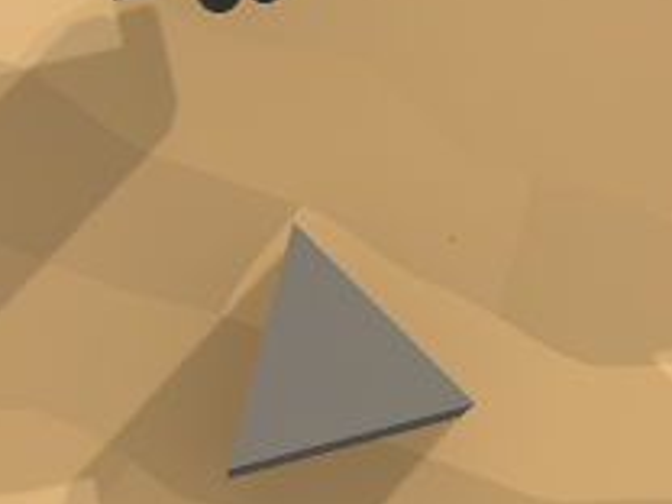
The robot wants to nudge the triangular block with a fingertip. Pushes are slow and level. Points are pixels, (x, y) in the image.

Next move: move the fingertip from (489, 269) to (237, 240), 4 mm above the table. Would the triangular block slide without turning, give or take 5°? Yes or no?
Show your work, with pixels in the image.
In the image, it goes mostly left.
The center of mass is at (328, 372). Projected to the push's height, it's at (326, 377).
The push's line passes above the center of mass.
Pushing left, above the center of mass, turns it counterclockwise.
Answer: No
